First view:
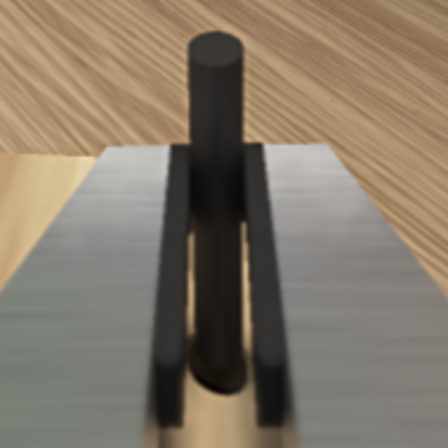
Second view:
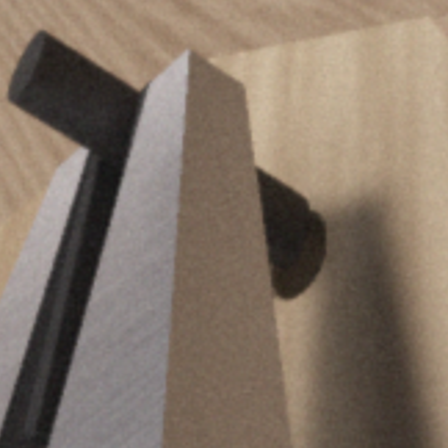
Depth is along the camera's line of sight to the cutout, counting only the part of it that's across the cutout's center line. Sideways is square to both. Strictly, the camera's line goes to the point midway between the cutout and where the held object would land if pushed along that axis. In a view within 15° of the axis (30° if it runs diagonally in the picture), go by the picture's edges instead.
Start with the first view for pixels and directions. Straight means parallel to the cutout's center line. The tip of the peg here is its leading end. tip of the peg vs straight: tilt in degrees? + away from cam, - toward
+4.4°
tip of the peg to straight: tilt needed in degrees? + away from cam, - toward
-4.4°
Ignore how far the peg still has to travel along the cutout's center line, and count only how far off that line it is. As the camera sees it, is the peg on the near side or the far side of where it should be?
the far side
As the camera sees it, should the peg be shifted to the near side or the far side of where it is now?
the near side
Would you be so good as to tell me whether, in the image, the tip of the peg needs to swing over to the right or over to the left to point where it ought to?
It needs to swing 14.7° over to the left.
